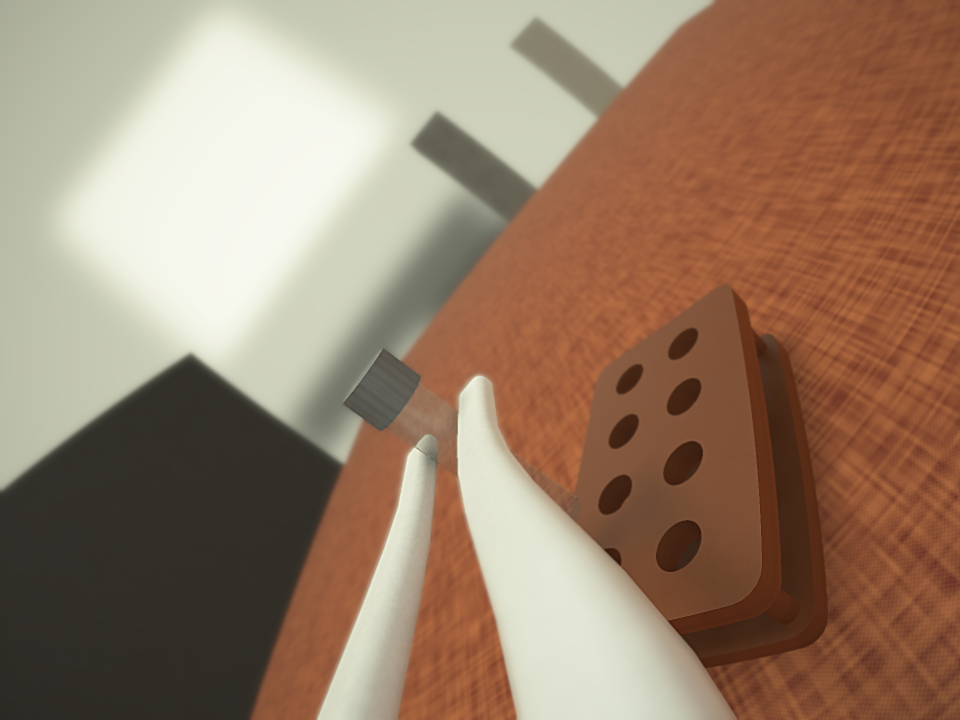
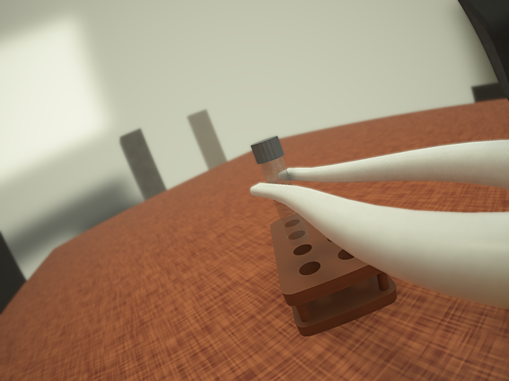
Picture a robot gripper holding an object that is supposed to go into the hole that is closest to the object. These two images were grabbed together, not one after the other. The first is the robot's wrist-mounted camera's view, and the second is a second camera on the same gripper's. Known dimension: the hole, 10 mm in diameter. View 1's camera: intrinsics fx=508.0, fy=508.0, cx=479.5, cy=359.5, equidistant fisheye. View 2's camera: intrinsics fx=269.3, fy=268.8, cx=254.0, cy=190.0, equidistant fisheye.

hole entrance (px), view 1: (602, 570)
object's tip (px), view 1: (564, 518)
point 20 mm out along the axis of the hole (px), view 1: (526, 525)
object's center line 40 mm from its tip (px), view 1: (393, 398)
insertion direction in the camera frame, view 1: [0.78, 0.58, 0.22]
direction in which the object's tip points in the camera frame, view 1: [0.77, 0.60, 0.23]
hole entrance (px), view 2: (309, 268)
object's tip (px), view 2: (299, 240)
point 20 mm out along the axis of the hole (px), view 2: (296, 230)
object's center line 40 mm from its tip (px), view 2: (269, 155)
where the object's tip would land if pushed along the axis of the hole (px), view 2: (306, 261)
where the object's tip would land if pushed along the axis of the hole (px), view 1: (606, 544)

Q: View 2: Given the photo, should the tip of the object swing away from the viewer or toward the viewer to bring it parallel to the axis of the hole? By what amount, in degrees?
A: away, 1 deg

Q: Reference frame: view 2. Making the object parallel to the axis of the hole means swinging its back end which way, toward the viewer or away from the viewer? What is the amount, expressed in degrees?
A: toward, 1 deg

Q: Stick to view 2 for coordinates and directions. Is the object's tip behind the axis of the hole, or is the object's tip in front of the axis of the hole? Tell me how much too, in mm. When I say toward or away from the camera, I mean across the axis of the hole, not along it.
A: behind, 6.0 mm

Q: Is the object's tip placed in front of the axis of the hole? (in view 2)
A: no
